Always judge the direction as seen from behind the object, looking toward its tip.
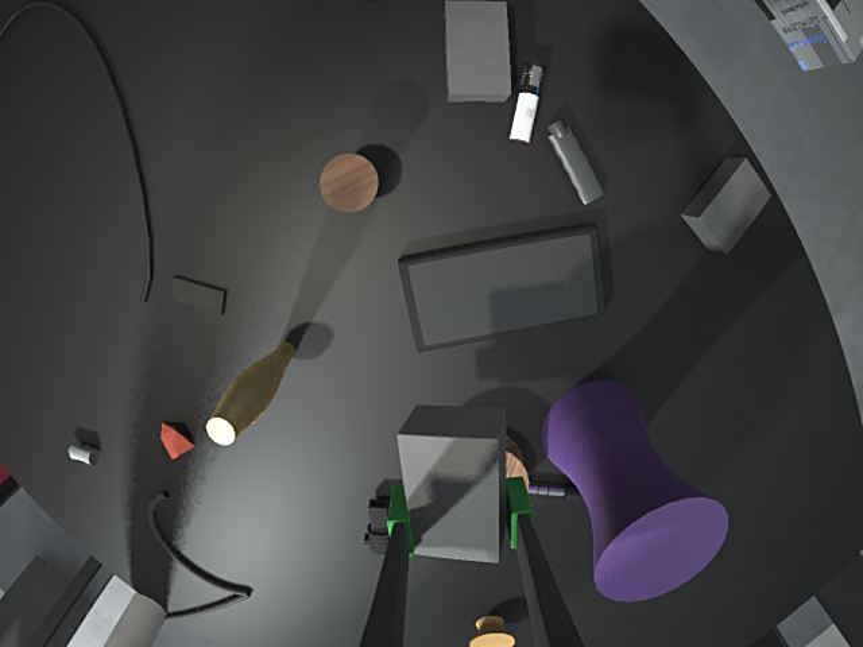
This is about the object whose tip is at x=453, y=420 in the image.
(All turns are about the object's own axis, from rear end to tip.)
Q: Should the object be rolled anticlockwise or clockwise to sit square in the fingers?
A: Clockwise
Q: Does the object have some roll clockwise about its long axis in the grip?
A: No
